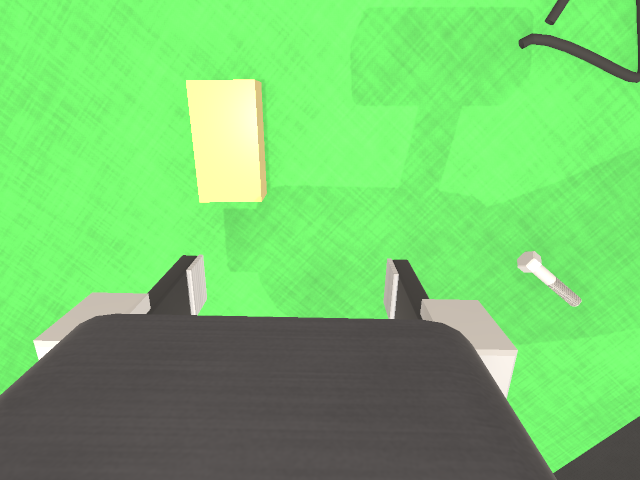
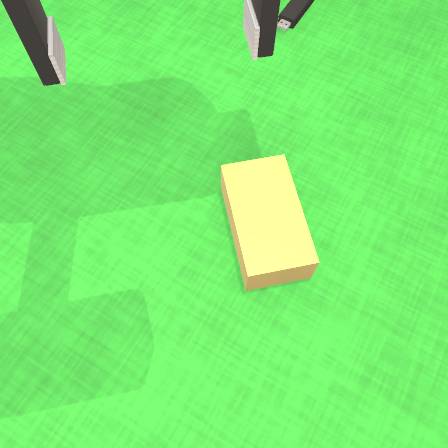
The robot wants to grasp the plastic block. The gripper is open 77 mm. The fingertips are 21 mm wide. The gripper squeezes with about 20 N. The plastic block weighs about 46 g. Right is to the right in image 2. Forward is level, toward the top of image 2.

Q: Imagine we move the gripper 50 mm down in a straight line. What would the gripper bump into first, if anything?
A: Nothing
